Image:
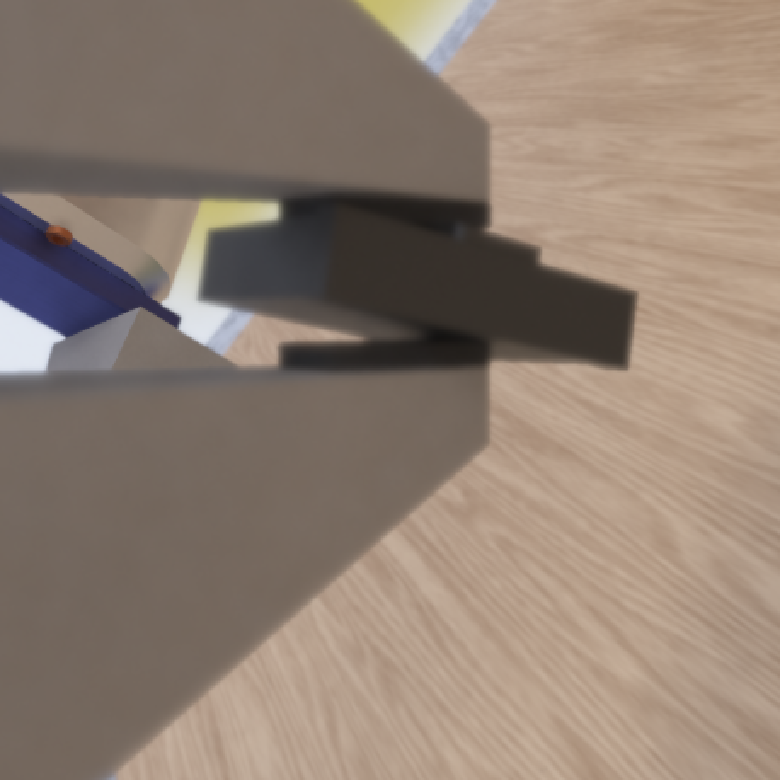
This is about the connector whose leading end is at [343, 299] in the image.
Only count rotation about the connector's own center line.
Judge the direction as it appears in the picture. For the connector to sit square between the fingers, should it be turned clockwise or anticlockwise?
Anticlockwise
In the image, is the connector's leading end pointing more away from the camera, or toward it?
Away
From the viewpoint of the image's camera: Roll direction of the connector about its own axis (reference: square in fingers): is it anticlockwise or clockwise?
Clockwise
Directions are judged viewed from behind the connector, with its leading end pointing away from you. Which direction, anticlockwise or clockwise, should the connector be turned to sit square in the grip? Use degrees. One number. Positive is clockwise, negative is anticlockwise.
-11
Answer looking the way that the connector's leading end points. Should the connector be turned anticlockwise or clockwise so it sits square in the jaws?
Anticlockwise
